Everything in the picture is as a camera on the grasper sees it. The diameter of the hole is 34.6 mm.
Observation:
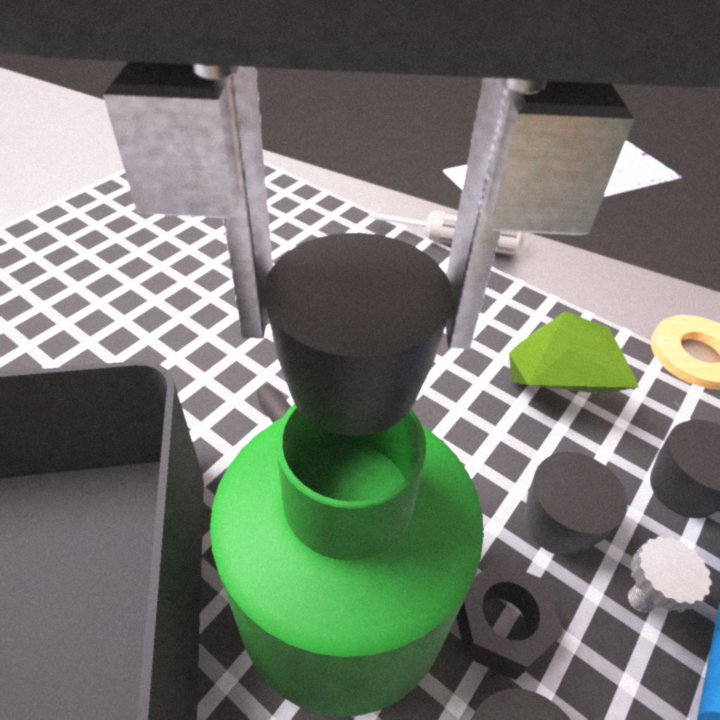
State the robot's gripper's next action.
Shift the grasped item 1.5 mm toward the viewer. Then slide it straight in.

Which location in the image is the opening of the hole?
(351, 439)

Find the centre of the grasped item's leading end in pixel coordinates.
(353, 382)

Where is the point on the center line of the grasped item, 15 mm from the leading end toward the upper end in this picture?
(356, 336)

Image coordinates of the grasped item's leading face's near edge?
(351, 435)

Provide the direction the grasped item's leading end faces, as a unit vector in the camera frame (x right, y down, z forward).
[-0.03, 0.68, 0.74]

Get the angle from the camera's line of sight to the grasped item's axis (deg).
40 degrees

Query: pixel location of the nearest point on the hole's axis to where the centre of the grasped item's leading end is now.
(354, 387)

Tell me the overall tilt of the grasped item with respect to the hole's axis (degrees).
0 degrees
